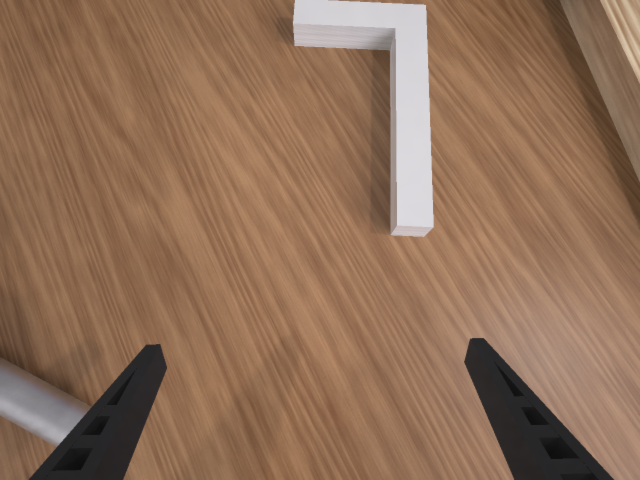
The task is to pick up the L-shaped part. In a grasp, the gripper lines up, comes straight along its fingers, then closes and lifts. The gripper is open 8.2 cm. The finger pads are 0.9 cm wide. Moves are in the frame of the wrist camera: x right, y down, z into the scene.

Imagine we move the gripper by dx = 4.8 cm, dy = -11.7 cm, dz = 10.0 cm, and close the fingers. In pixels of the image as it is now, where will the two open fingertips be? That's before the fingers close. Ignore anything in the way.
[330, 78] and [483, 77]

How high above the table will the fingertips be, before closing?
1.4 cm

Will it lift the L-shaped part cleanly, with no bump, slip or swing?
Yes
